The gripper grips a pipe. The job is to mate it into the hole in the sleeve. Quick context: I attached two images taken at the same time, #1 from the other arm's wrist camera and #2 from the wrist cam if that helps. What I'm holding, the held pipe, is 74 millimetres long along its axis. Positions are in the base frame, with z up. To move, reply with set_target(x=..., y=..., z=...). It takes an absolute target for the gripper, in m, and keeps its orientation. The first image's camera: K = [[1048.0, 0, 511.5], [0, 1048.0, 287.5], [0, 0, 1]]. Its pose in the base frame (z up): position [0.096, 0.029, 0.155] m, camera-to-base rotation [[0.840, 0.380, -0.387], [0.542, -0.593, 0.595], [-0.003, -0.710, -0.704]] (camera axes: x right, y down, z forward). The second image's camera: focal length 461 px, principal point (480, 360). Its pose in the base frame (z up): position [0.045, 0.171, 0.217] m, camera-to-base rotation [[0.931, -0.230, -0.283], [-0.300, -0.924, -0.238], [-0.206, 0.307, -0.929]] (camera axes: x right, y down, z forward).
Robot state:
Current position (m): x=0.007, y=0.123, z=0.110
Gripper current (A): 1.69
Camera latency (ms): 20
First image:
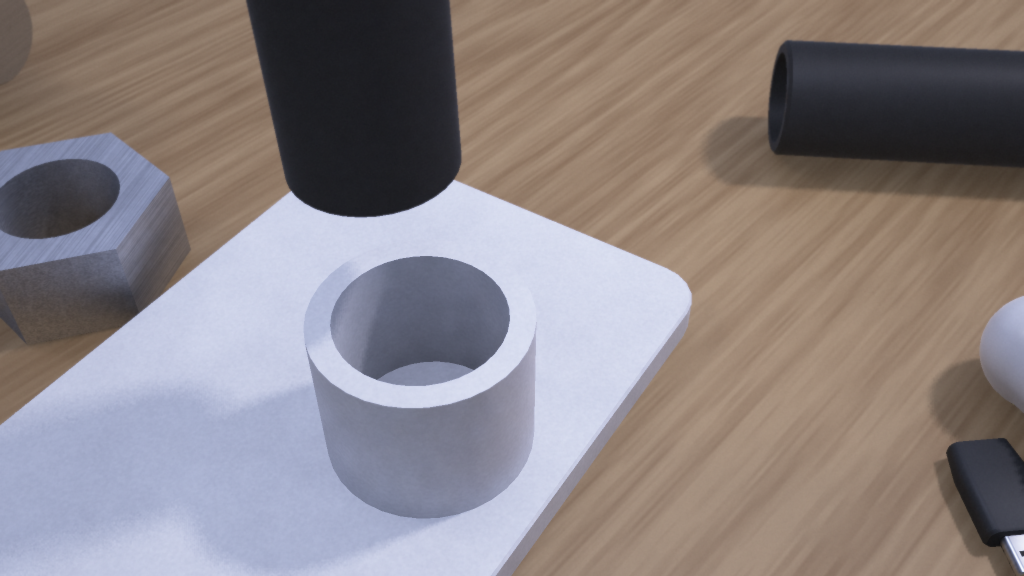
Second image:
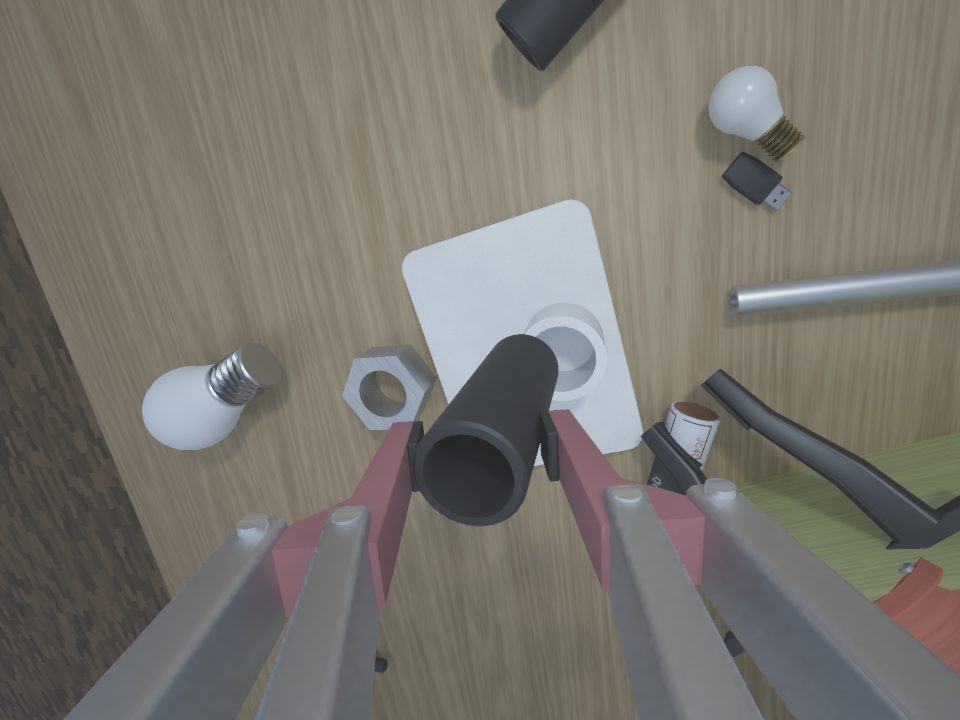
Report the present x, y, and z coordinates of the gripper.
x=0.007, y=0.123, z=0.110
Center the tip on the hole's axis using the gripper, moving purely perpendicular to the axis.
set_target(x=0.019, y=0.117, z=0.110)
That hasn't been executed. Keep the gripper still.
set_target(x=0.007, y=0.123, z=0.110)
